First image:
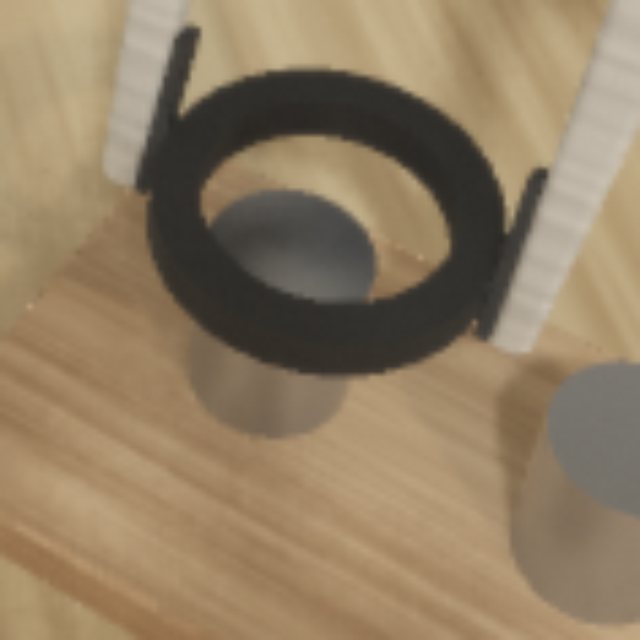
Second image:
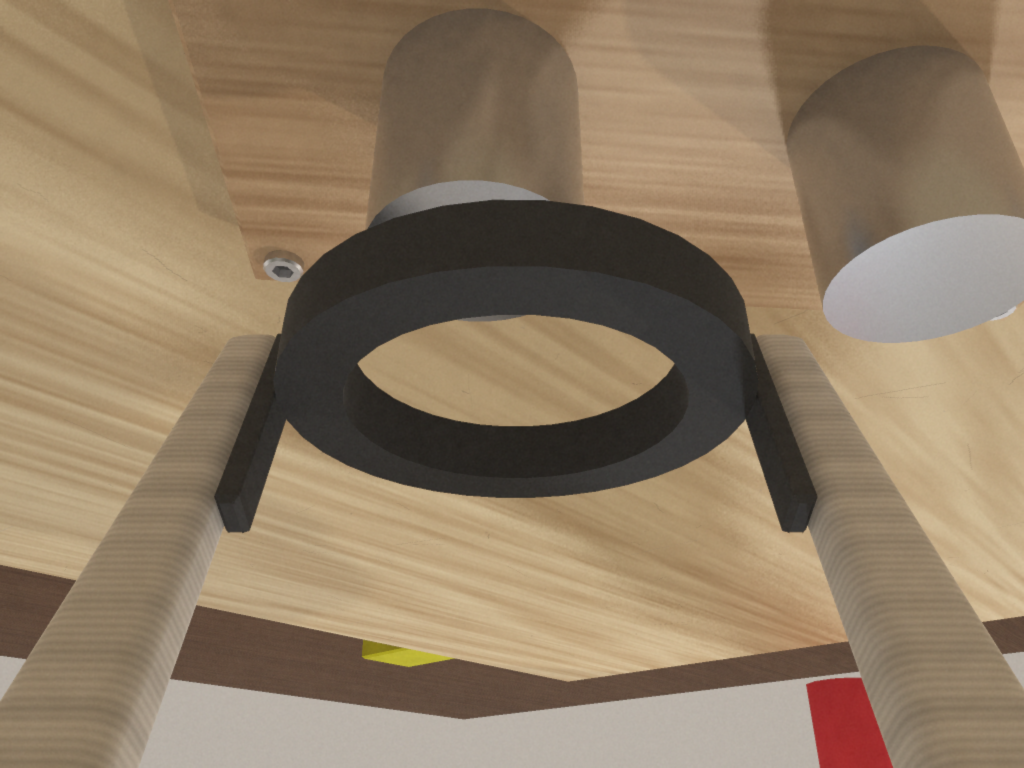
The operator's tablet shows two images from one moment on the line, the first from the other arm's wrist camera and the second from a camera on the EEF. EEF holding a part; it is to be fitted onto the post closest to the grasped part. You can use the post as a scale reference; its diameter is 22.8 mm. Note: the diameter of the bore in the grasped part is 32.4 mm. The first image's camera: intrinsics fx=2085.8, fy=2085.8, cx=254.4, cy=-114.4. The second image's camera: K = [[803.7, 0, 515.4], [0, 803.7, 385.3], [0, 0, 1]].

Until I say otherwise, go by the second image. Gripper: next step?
Move the part 4 mm left. Then push it straight on.
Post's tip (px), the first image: [290, 255]
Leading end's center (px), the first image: [322, 231]
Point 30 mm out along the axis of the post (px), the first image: [321, 96]
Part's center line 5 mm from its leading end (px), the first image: [327, 205]
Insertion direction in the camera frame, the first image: [-0.11, 0.76, 0.65]
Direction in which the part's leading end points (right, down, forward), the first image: [-0.11, 0.76, 0.65]
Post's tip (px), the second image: [475, 259]
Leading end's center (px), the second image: [515, 353]
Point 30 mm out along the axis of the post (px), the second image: [466, 542]
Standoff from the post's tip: 10 mm
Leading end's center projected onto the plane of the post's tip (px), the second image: [515, 273]
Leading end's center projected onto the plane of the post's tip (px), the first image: [312, 280]
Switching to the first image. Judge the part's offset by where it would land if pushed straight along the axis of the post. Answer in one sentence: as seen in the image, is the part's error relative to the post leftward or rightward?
Its error is rightward.
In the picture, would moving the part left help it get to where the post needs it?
Yes
